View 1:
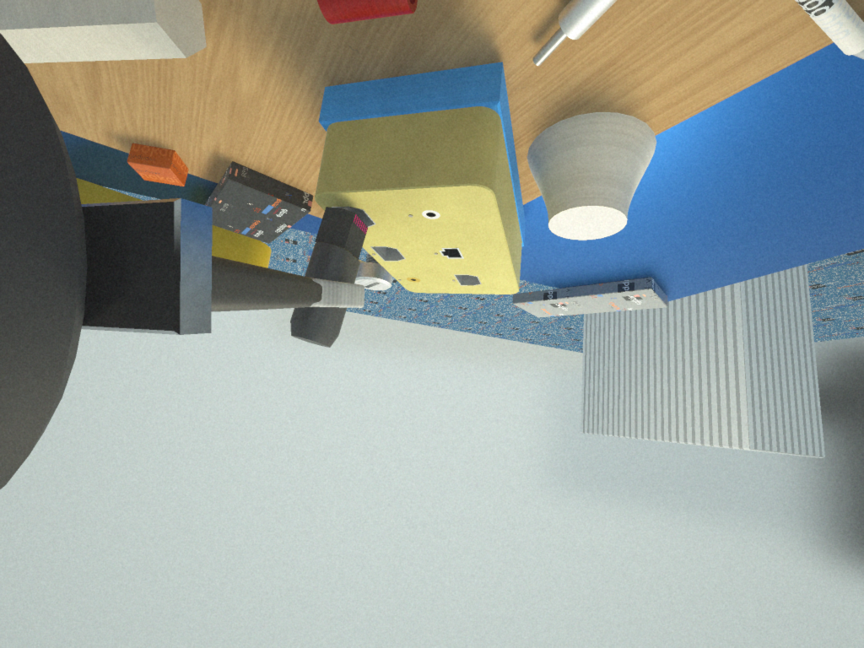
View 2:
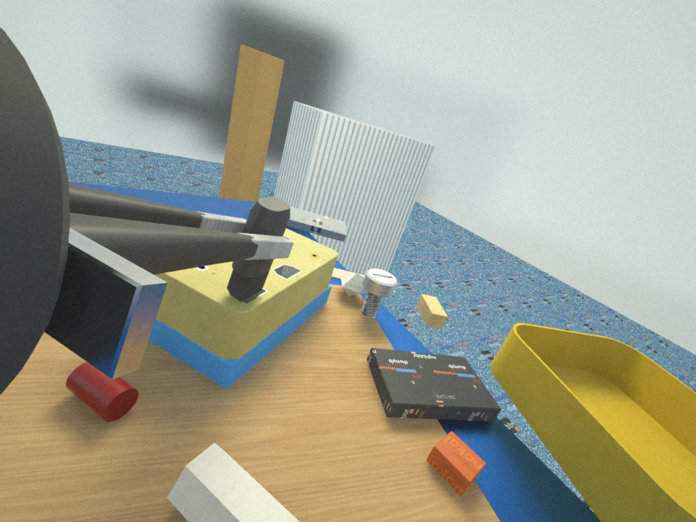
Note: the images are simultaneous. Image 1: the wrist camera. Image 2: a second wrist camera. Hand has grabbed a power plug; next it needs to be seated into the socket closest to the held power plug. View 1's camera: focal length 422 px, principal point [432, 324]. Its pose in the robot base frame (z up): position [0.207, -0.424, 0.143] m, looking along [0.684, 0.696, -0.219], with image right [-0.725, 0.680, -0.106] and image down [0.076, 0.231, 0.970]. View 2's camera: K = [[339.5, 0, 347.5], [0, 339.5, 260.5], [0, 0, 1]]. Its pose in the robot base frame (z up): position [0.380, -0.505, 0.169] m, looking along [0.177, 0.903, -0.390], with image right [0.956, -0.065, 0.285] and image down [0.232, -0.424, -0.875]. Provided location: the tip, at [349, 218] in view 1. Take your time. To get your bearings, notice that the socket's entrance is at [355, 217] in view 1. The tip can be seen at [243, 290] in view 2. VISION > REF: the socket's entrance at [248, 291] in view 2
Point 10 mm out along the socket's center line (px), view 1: [352, 237]
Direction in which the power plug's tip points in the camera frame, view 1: [0.25, -0.95, 0.18]
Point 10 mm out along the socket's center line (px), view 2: [251, 277]
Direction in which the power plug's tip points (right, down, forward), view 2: [-0.41, 0.81, 0.43]
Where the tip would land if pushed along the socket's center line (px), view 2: [242, 295]
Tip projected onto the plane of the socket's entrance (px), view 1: [350, 211]
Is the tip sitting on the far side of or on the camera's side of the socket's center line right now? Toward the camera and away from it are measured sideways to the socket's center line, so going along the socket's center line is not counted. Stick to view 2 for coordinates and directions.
Camera's side
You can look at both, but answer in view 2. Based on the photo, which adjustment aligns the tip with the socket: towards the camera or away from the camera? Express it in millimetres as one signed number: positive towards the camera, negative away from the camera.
-4.7
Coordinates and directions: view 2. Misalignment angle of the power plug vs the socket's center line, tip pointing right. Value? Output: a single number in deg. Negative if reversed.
-7
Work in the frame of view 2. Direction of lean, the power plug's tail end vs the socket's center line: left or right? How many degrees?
Right, 7°
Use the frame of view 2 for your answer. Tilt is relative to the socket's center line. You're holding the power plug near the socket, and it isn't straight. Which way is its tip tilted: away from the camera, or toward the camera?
away
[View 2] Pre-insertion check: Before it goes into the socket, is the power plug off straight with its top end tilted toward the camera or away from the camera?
Its top end is tilted 5° toward the camera.
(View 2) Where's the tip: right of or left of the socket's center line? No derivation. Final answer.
Left
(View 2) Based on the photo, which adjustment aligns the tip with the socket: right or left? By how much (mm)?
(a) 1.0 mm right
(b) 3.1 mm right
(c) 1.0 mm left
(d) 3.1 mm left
b
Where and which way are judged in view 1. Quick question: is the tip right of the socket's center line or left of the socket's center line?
Left
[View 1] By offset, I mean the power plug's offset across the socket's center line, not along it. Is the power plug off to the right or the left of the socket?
It's off to the left.
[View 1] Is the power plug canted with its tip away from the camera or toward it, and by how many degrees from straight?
Tip toward the camera, 4°
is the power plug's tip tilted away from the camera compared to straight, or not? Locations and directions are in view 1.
no
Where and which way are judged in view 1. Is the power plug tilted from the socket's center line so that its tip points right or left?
Right
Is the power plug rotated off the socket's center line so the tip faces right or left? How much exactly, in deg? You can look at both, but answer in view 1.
Right, 7°
